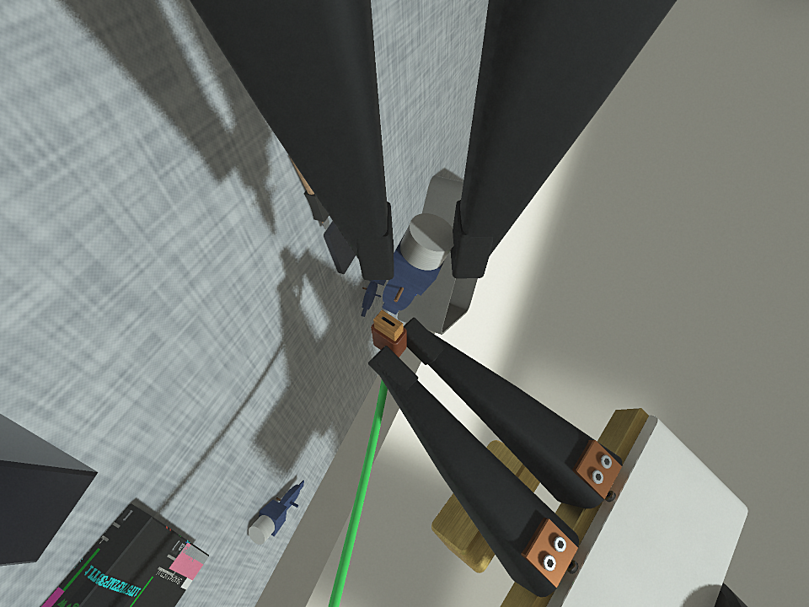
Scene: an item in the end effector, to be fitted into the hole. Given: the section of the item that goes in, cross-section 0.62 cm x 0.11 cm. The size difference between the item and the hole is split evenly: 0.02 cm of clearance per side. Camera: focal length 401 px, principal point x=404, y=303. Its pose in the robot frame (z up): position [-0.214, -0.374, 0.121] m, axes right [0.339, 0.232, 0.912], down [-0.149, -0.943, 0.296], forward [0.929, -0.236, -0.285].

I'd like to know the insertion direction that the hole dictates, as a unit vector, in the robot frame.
[0.73, -0.67, -0.10]
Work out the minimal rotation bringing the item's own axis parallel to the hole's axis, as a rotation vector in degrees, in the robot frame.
[-10, -12, 5]
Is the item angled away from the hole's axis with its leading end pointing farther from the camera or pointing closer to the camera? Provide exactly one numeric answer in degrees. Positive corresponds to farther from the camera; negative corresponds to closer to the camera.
3
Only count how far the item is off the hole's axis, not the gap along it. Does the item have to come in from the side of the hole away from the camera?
No
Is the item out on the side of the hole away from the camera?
No
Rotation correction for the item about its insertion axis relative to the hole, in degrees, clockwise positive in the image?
+13
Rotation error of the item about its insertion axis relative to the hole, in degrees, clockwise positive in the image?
-13
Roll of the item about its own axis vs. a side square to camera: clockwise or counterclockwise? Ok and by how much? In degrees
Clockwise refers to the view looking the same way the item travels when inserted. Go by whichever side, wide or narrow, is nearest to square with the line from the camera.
Counterclockwise, 2°
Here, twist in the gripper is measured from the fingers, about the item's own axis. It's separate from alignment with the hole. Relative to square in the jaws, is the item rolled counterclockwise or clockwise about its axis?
Clockwise
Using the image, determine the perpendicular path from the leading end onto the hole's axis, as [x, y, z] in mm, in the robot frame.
[0.6, 0.8, -1.3]
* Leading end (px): x=389, y=310
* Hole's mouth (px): x=388, y=321
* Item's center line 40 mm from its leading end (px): x=421, y=252
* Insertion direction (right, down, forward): [0.00, 0.50, 0.87]
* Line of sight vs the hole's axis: 27°
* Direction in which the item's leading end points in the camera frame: [-0.27, 0.45, 0.85]
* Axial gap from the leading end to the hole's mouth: 12 mm
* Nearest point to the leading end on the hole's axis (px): x=387, y=307
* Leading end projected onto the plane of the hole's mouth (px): x=390, y=324
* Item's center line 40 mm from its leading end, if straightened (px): x=385, y=245
